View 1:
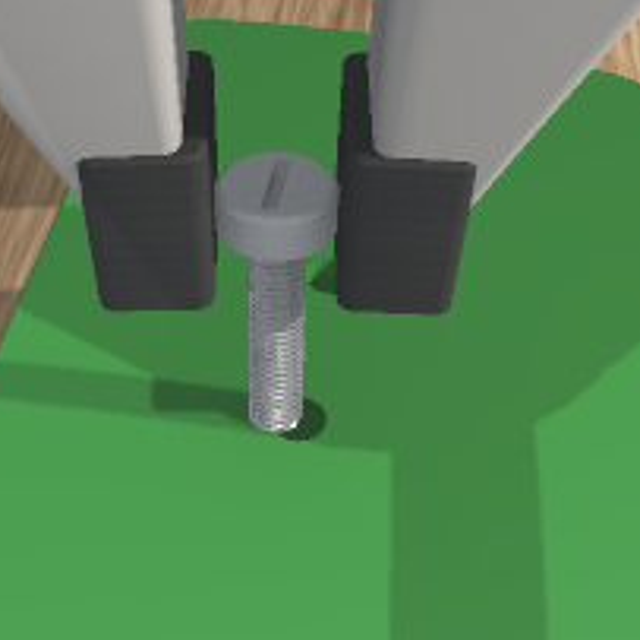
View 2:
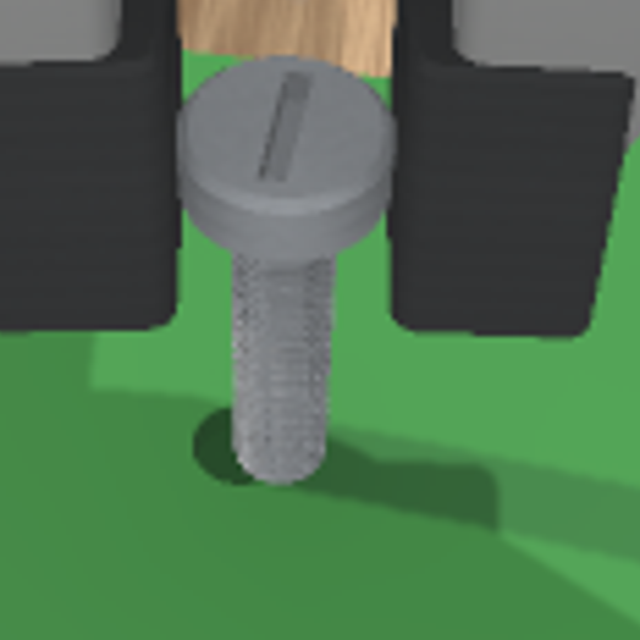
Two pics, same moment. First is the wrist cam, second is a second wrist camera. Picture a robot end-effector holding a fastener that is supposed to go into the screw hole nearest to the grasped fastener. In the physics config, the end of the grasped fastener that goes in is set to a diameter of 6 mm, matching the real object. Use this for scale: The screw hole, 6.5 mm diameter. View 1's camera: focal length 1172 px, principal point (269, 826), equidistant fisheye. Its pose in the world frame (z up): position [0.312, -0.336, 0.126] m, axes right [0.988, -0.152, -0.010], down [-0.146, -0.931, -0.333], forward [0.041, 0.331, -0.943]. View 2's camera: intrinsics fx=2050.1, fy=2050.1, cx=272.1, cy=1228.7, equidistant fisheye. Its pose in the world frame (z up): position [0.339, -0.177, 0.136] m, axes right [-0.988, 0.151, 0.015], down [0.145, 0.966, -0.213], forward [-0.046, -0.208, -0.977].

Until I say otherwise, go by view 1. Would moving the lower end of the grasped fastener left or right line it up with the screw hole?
Right

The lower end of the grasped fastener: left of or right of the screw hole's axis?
Left

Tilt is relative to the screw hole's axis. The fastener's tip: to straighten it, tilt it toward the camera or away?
Away, by 2°.
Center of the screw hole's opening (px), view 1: (298, 418)
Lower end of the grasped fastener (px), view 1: (275, 414)
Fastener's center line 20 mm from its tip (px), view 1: (276, 283)
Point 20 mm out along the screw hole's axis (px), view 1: (300, 293)
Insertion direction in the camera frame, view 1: [0.01, 0.33, 0.94]
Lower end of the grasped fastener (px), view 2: (280, 448)
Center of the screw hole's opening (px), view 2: (241, 444)
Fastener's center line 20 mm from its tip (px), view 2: (283, 267)
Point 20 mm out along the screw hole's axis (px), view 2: (242, 254)
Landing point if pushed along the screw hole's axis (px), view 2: (280, 450)
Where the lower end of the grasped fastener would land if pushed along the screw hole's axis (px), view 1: (275, 415)
